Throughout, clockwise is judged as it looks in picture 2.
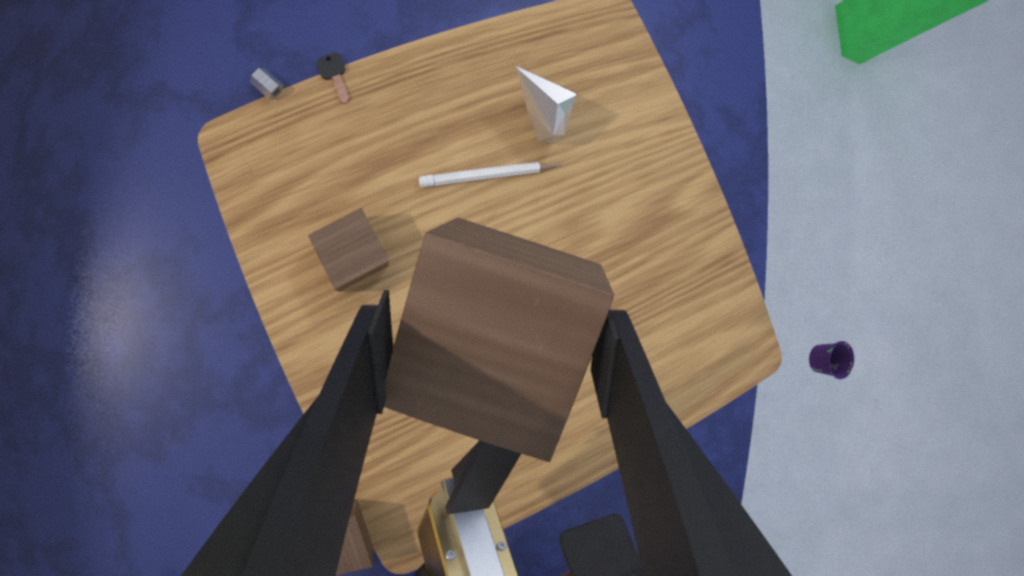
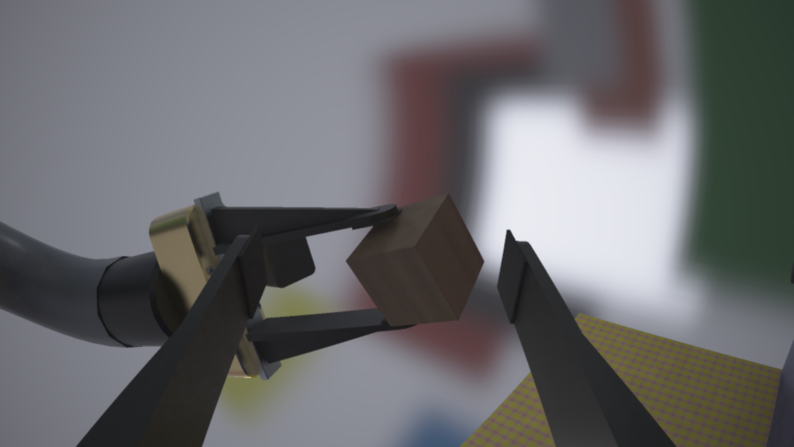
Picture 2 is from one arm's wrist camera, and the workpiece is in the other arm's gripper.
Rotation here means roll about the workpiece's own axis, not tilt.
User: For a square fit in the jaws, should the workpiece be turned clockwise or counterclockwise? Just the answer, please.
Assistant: clockwise
